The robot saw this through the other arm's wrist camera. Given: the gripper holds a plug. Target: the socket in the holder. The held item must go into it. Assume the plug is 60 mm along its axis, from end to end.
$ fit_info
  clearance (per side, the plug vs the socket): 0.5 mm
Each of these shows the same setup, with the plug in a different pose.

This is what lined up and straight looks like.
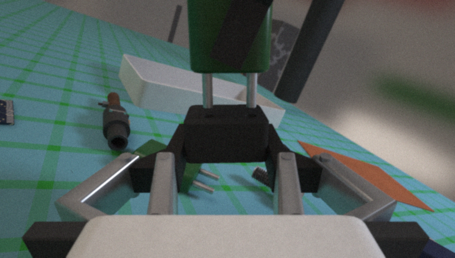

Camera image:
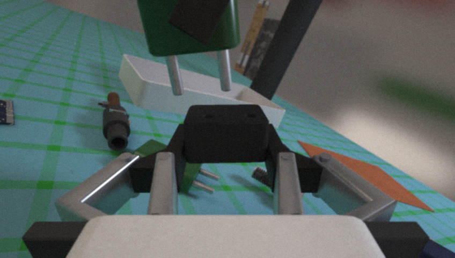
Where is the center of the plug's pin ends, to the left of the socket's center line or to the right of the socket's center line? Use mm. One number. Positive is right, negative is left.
-11
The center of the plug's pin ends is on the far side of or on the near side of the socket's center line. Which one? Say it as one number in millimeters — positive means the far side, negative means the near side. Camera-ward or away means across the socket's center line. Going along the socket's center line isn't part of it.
-11
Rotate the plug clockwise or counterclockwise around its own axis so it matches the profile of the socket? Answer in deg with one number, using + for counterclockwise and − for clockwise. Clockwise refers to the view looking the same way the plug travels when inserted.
6
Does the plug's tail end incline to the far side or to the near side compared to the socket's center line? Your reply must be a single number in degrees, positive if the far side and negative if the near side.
-6
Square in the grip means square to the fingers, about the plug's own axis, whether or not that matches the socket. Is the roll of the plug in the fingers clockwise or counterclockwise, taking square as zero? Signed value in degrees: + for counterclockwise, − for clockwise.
-14
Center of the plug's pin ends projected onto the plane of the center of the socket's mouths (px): [203, 124]

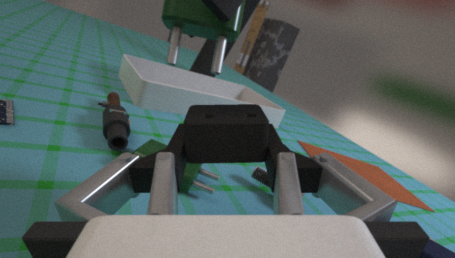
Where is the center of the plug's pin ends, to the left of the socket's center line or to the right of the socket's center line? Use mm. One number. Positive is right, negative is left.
-15
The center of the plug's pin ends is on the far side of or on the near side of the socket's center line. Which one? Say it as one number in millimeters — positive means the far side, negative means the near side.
2
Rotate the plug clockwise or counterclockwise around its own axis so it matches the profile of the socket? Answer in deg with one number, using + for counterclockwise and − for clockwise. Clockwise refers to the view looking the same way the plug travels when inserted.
-1
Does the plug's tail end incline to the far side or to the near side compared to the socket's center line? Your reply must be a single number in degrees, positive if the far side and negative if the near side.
18
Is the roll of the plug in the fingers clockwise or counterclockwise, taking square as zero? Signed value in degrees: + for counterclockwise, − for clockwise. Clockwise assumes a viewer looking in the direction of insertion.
-28
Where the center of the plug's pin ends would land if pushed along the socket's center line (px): [195, 115]

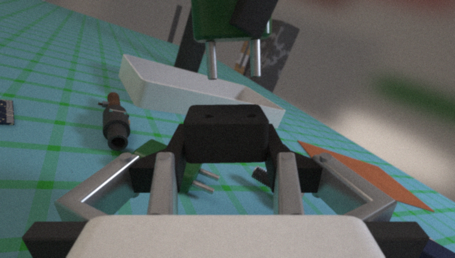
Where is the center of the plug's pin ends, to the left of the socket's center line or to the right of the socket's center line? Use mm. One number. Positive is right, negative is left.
2
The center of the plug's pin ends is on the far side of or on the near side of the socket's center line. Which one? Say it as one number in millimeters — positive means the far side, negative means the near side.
4
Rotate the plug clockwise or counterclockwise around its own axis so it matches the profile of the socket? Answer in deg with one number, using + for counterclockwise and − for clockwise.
-4
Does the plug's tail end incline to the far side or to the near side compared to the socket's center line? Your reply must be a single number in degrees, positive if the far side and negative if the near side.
6
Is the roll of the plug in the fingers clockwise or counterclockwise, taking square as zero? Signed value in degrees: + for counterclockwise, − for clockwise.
-24
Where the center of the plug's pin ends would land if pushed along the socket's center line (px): [234, 113]

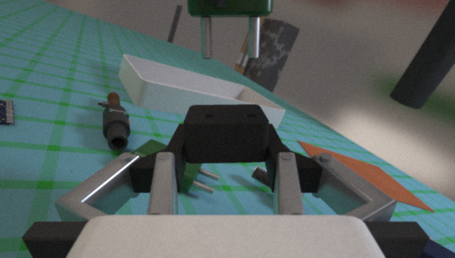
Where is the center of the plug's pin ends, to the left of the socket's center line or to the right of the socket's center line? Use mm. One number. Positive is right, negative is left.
0
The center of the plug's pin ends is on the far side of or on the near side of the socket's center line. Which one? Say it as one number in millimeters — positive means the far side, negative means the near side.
0
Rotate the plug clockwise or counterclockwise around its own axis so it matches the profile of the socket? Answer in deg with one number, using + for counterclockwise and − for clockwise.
0
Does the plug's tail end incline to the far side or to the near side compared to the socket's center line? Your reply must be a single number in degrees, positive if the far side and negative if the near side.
0
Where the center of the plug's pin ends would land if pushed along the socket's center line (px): [230, 115]

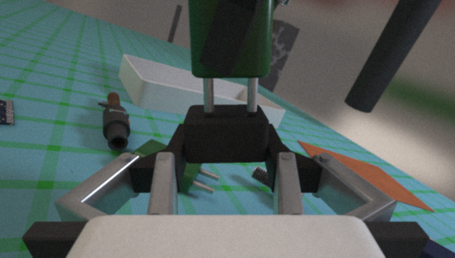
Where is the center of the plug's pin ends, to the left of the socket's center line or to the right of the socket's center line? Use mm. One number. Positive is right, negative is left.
0
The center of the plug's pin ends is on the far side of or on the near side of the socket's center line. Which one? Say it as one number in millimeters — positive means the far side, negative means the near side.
0
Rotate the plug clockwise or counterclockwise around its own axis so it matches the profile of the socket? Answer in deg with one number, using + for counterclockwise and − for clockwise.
0
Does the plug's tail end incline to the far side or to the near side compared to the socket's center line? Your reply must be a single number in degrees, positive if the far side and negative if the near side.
0
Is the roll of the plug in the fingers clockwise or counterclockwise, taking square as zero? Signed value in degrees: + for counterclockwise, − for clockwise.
18
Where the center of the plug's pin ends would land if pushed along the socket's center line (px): [230, 115]

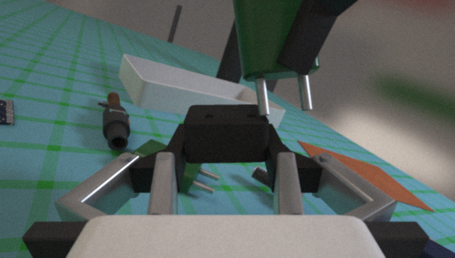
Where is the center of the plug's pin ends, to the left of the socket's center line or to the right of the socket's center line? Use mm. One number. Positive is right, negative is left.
24
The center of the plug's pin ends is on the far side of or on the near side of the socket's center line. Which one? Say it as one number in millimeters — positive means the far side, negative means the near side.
-2
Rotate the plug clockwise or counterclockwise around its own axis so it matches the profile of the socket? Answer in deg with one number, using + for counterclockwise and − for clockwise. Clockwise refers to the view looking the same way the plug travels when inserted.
-8
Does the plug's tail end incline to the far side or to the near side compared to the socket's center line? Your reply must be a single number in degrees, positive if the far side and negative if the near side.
20
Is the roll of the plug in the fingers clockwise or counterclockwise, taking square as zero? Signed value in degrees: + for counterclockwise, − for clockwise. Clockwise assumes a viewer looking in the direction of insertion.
-12
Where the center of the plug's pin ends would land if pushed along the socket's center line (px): [285, 119]

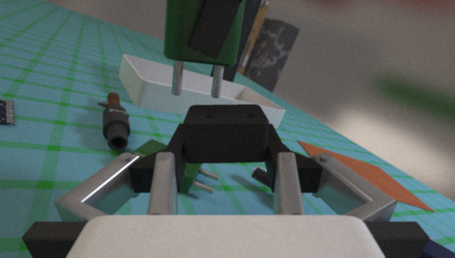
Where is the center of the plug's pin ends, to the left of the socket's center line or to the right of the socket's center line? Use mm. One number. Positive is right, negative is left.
-15
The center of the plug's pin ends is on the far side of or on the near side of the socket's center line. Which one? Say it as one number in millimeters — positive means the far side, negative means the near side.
11
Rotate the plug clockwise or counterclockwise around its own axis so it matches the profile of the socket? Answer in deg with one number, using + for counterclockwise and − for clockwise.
-18
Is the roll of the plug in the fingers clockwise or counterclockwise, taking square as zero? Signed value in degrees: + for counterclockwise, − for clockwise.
0
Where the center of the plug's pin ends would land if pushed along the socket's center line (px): [196, 109]
